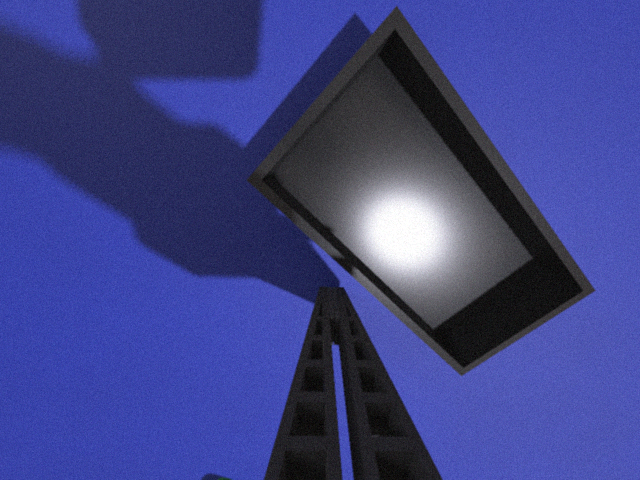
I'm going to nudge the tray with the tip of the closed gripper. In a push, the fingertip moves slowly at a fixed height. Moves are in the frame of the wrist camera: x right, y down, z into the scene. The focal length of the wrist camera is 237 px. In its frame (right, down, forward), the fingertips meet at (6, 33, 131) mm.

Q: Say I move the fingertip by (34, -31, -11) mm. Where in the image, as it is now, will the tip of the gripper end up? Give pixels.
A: (398, 244)

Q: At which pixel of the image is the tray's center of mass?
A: (421, 228)

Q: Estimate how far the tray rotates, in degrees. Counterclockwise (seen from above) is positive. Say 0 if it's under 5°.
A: 0
